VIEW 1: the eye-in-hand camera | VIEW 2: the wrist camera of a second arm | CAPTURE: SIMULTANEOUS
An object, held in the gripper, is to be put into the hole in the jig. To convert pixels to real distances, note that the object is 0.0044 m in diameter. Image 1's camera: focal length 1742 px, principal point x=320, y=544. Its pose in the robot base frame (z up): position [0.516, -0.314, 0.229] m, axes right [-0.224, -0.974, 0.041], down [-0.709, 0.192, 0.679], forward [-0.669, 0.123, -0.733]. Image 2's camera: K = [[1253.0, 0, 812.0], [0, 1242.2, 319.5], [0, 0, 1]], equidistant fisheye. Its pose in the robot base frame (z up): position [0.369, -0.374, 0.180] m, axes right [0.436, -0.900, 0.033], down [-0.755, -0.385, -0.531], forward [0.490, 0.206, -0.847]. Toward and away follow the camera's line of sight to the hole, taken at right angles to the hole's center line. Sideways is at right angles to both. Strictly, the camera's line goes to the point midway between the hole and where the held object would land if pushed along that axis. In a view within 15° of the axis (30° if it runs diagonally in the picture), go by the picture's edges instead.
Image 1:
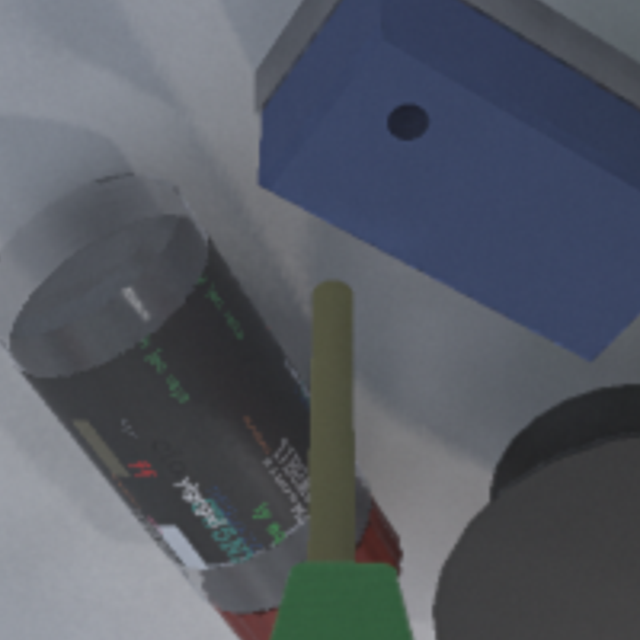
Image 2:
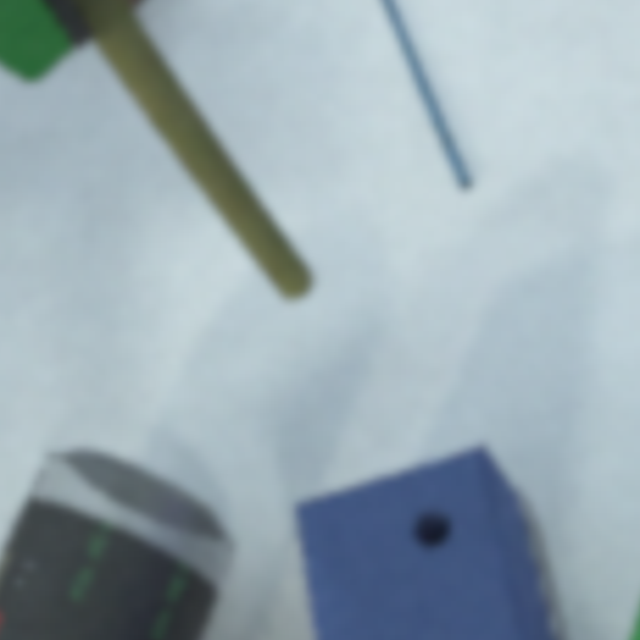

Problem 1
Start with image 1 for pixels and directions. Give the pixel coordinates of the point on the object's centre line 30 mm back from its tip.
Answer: x=331, y=495
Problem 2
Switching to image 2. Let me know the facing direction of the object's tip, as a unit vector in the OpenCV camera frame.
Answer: [0.06, 0.50, 0.87]
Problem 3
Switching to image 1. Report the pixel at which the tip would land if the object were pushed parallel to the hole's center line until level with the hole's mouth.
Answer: x=334, y=73
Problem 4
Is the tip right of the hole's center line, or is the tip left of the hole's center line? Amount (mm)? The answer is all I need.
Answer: left, 9.1 mm
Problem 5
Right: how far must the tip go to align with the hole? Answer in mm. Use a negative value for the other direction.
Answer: 9.1
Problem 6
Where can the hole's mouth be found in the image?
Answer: x=408, y=122
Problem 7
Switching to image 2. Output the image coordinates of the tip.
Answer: x=298, y=286
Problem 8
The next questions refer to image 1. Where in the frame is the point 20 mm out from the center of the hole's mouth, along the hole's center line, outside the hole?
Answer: x=412, y=218
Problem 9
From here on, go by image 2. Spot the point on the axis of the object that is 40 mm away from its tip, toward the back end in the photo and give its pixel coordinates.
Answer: x=122, y=39
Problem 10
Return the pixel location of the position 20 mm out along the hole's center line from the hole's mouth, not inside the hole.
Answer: x=378, y=467
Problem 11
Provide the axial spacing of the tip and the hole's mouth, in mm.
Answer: 42.4 mm
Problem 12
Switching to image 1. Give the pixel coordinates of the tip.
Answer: x=332, y=292
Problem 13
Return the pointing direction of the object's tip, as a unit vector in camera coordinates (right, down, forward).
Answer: [0.01, -0.74, 0.67]
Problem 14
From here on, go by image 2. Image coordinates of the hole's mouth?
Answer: x=432, y=528
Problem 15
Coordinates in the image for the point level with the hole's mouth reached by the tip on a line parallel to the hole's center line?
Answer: x=422, y=450
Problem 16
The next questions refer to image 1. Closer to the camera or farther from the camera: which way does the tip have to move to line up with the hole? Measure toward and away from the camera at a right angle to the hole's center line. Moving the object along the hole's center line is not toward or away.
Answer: farther
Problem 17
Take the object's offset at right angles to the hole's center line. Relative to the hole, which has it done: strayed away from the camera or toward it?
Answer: toward
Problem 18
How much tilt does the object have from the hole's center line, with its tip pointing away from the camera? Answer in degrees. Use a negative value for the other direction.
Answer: -1
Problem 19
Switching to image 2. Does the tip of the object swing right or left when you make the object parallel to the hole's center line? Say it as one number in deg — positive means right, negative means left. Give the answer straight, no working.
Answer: -1
